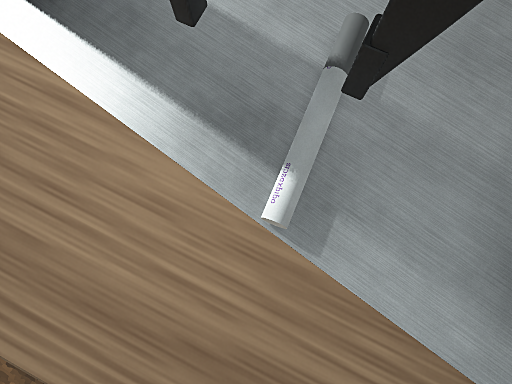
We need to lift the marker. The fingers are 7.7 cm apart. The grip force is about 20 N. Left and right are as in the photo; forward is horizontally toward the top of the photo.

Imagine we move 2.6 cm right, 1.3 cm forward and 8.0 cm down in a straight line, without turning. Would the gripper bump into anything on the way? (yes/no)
yes
